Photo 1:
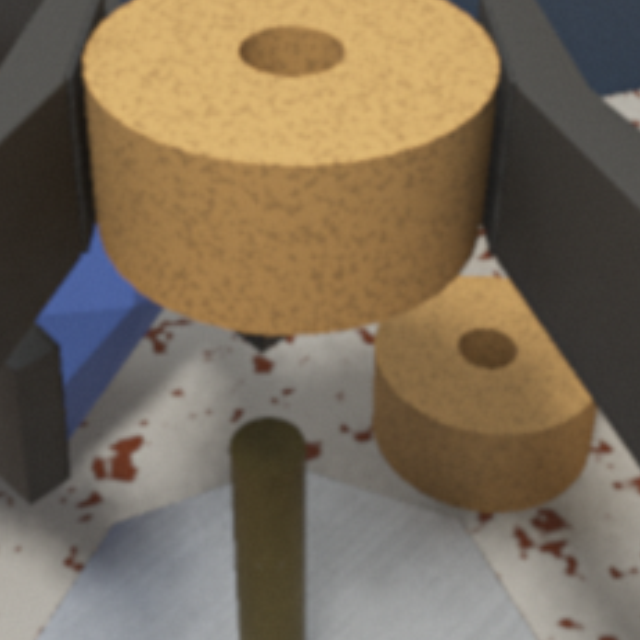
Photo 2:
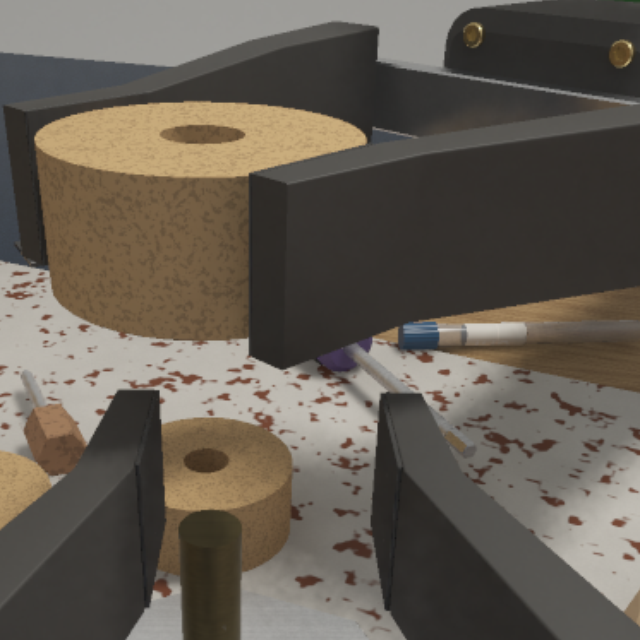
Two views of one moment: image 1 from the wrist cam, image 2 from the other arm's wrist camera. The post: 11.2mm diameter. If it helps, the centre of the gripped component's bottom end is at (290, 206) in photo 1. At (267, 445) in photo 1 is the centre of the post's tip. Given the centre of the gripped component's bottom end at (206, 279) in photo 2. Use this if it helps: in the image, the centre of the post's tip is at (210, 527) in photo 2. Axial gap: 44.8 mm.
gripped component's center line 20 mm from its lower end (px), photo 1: (291, 65)
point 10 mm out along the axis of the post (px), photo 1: (266, 394)
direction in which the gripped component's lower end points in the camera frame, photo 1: [-0.02, 0.88, 0.48]
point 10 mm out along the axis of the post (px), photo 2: (209, 481)
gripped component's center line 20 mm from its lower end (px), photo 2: (202, 147)
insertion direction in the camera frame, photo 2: [-0.03, 0.85, 0.53]
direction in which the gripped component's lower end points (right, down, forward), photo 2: [-0.02, 0.86, 0.51]
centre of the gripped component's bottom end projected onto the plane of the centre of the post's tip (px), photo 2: (209, 512)
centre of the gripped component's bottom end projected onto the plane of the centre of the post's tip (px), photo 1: (292, 462)

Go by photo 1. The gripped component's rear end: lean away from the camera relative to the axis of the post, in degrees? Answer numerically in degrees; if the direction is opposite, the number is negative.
0

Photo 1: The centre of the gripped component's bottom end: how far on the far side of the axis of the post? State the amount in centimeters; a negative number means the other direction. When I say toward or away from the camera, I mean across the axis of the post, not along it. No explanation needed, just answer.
-0.32

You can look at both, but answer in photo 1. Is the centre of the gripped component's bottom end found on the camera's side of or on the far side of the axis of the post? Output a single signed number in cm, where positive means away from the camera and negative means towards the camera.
-0.32

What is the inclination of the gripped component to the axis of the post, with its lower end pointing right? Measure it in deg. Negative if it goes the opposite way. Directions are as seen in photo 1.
-1

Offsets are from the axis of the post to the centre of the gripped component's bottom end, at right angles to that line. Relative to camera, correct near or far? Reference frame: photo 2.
Near
